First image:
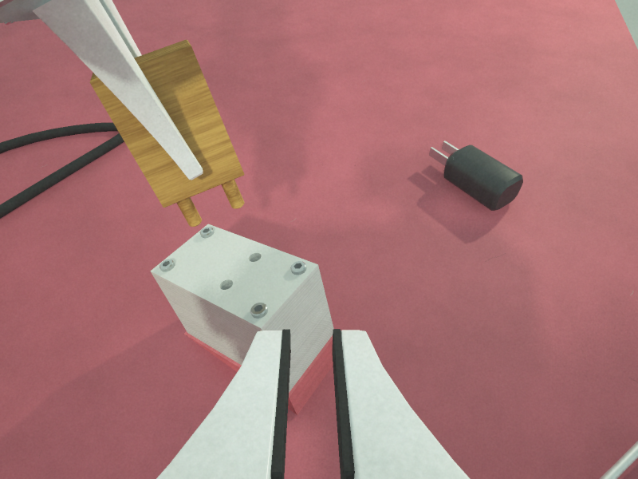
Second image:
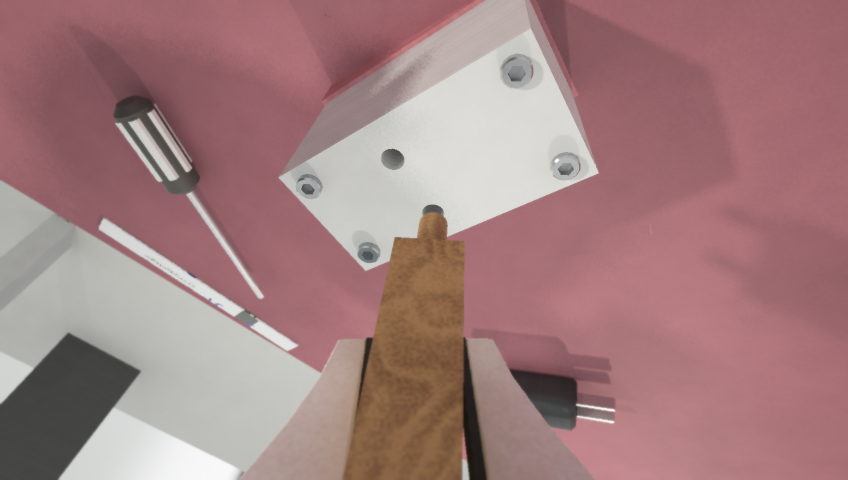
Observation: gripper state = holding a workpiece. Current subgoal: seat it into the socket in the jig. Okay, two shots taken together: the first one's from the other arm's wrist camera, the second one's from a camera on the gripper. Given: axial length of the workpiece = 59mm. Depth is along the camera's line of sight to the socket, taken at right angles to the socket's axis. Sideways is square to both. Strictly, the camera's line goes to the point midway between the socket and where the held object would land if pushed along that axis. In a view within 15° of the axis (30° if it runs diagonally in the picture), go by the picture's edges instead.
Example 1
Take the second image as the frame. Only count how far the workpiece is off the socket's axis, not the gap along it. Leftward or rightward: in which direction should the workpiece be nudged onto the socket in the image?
Leftward

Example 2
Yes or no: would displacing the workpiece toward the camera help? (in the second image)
No

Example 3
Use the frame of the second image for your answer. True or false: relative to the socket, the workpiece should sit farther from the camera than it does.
True

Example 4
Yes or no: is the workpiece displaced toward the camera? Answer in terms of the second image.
Yes

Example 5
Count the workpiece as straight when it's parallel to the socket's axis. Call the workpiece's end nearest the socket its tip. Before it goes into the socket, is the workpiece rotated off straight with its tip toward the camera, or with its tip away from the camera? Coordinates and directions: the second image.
It's rotated with its tip away from the camera.

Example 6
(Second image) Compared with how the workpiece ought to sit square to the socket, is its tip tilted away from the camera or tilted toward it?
Away from the camera

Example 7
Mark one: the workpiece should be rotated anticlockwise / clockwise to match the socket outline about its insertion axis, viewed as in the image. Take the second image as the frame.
anticlockwise
